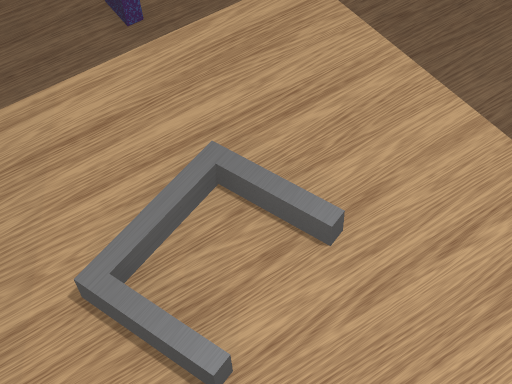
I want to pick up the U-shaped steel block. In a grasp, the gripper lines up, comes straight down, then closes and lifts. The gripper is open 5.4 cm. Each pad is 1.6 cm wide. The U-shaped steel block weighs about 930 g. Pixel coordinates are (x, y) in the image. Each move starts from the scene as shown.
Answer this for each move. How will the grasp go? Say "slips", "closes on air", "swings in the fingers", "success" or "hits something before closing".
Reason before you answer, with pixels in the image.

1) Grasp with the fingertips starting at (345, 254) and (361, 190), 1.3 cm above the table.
Way in: clear.
The fingers overlap it by 1.0 cm from their tips.
They meet a corner or a slope.
That's too steep for friction to hold.
Answer: slips

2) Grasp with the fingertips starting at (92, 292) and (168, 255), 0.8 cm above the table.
Way in: a finger hits the U-shaped steel block at (91, 291).
Answer: hits something before closing
